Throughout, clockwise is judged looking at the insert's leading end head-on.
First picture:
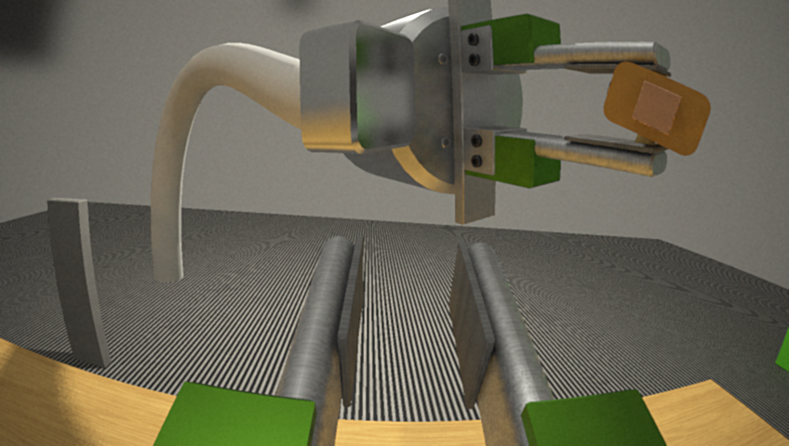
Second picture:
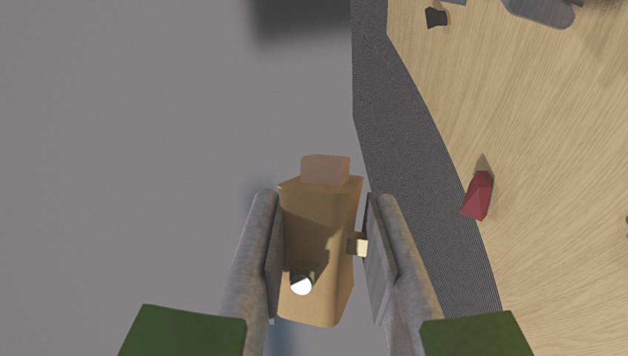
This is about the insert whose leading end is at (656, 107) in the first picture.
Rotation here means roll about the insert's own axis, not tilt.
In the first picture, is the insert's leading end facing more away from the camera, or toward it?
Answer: toward
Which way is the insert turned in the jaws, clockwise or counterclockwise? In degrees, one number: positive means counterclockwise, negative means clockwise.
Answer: -18
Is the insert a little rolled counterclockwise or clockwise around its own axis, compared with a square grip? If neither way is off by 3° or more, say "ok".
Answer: clockwise
